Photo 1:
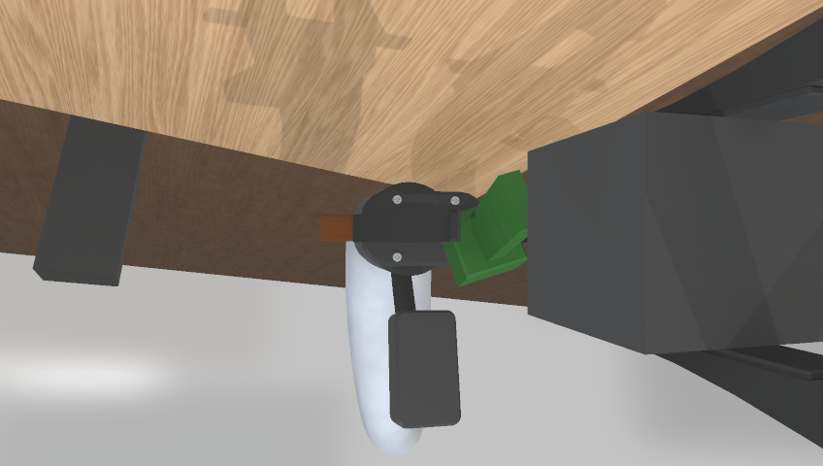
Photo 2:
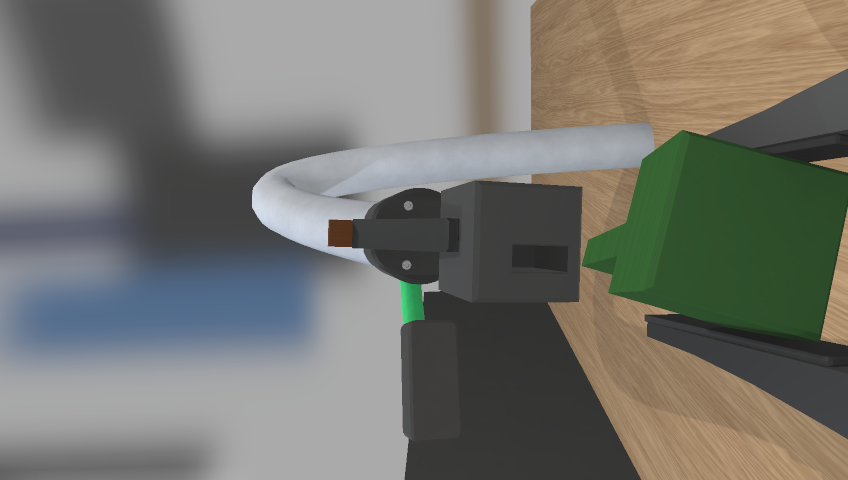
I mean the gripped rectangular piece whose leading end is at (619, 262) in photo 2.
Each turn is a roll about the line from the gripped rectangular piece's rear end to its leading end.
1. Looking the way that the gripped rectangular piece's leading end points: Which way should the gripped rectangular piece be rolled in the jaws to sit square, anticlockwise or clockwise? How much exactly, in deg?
Anticlockwise, 15°
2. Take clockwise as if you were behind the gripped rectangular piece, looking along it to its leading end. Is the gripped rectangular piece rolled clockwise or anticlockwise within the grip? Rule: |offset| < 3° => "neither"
Clockwise
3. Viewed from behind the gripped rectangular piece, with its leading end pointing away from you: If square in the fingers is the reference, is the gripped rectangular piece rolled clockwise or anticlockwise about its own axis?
Clockwise
